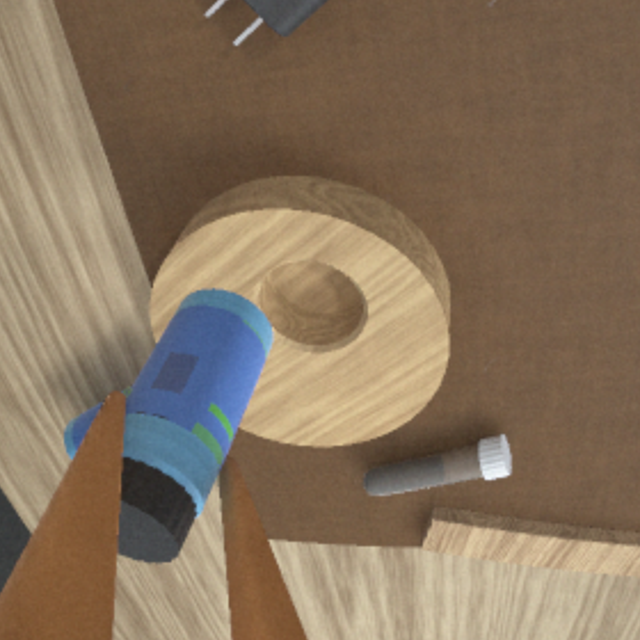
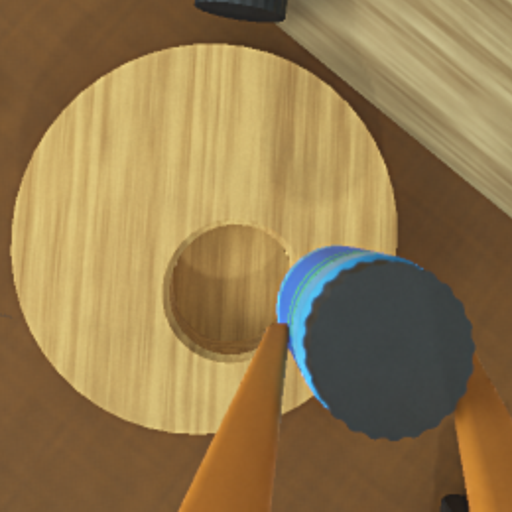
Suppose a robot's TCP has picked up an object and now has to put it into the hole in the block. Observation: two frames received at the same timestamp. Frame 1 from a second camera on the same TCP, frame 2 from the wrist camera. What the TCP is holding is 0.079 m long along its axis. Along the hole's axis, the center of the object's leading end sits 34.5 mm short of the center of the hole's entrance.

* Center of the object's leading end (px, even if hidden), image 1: (226, 324)
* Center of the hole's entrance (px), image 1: (309, 308)
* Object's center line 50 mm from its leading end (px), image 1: (166, 444)
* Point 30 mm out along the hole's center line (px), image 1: (292, 363)
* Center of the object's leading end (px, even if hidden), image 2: (335, 305)
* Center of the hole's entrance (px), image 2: (233, 289)
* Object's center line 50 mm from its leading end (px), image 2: (366, 329)
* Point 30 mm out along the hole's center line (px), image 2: (235, 306)
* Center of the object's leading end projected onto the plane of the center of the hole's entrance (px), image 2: (320, 287)
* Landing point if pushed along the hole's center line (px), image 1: (253, 263)
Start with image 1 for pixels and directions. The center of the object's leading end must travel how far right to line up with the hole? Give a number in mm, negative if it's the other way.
24.5
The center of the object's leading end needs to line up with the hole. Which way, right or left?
Right
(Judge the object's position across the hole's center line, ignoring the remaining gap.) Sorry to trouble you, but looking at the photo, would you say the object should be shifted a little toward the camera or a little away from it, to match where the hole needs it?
away
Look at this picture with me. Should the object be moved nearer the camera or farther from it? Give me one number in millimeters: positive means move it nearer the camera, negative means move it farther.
-10.6 mm
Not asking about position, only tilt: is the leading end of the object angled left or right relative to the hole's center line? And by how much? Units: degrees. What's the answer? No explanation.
Right, 1 degree
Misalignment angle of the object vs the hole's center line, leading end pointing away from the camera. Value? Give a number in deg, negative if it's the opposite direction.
-4
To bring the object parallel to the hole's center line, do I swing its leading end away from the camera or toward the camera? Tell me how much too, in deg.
Away, 4 degrees
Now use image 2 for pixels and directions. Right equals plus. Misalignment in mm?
26.7 mm
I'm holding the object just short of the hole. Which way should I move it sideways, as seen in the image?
Left.
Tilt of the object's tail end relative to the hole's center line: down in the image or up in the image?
Up
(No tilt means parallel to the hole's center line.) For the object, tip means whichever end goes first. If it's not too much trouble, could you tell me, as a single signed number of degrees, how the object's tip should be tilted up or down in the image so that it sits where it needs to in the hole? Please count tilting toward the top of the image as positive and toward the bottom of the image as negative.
+4°
